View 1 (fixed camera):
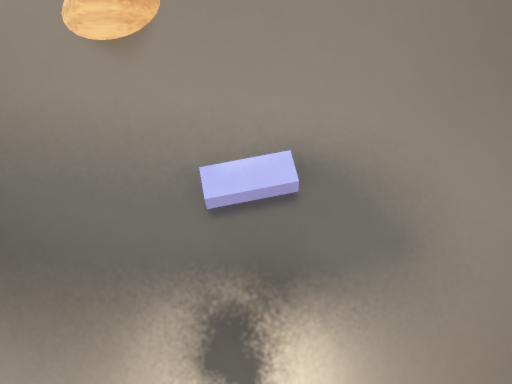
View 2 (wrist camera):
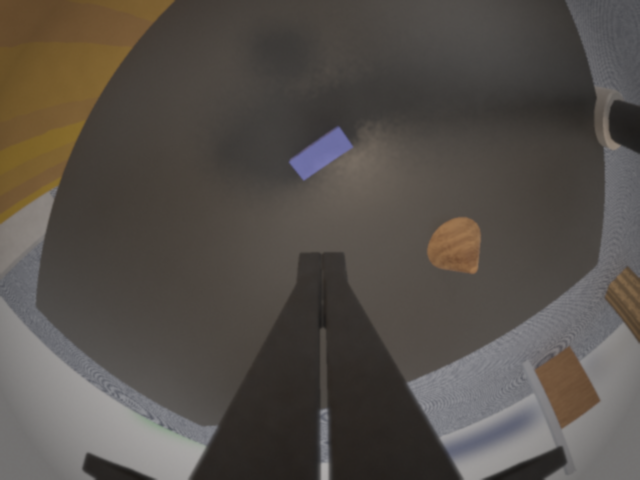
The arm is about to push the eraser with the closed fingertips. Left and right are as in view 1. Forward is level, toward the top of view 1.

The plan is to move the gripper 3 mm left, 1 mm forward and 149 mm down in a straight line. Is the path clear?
No.
